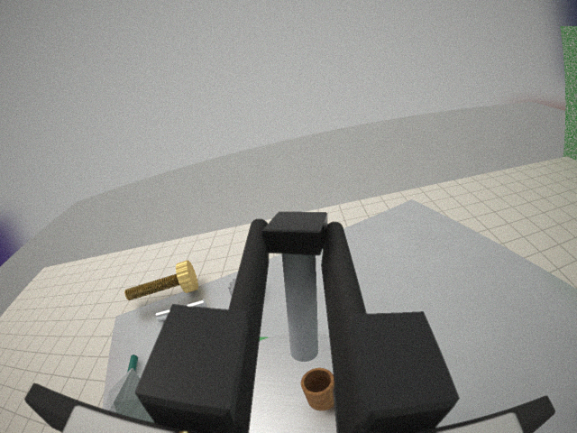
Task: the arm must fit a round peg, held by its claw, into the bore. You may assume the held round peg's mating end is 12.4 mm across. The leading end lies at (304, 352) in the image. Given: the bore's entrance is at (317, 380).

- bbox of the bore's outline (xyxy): [303, 370, 330, 392]
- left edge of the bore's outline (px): (304, 385)
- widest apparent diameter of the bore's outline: 27 px
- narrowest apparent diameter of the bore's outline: 22 px
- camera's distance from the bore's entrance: 16.5 cm
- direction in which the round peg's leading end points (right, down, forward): [0.07, 0.94, 0.32]
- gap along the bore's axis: 28.9 mm
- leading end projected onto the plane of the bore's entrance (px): (315, 383)
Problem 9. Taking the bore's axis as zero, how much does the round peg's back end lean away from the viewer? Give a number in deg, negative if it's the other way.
6
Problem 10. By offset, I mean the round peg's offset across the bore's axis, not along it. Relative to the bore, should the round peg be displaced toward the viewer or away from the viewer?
Away from the viewer
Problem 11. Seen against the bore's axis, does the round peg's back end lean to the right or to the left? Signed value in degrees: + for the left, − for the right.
-11
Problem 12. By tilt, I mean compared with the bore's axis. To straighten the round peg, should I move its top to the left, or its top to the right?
Top to the left
